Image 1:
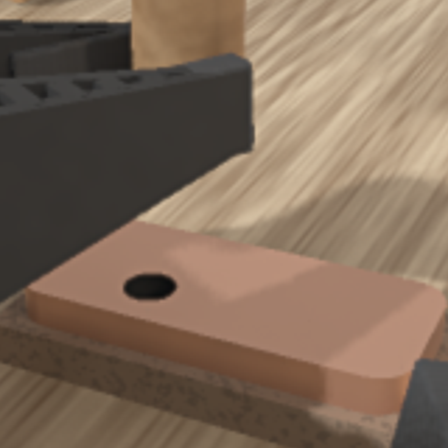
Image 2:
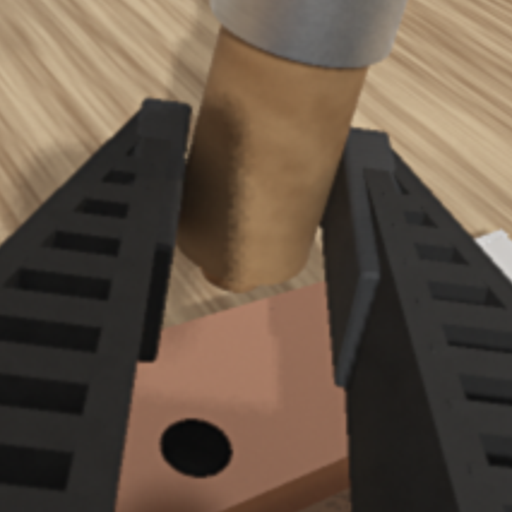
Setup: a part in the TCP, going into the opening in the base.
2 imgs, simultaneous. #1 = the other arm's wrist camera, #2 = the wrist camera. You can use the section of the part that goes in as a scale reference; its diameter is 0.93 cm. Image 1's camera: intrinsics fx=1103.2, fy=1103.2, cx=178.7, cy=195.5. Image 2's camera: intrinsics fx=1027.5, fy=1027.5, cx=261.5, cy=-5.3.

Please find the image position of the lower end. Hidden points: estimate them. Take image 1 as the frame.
[187, 163]
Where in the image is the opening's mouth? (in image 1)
[150, 286]
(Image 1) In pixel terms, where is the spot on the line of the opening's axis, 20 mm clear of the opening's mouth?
[145, 194]
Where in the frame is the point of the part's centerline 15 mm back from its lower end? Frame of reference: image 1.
[188, 89]
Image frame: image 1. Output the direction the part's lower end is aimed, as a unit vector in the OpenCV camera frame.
[0.00, 0.87, 0.49]
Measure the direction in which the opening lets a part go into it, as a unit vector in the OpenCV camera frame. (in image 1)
[0.03, 0.89, 0.46]
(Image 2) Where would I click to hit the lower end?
[230, 271]
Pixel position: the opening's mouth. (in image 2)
[196, 447]
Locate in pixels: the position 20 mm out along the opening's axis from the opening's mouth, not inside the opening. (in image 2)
[221, 337]
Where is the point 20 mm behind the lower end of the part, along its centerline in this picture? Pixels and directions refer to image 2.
[264, 152]
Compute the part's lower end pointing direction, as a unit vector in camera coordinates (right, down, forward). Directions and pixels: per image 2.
[-0.24, 0.90, 0.37]
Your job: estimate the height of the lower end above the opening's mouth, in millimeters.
24.1
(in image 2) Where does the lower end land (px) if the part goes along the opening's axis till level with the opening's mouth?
[201, 400]
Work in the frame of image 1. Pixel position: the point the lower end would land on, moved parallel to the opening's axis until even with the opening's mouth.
[190, 274]
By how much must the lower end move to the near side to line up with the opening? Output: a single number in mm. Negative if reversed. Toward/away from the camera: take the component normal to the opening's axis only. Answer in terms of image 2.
+8.8
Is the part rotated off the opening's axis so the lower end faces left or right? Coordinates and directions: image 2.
left
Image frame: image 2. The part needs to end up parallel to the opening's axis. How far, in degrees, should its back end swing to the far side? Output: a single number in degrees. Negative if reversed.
-1
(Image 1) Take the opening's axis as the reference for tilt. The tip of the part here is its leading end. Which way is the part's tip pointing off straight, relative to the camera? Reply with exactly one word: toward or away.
away
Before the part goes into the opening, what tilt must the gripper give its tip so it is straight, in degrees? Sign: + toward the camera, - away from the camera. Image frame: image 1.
+2°
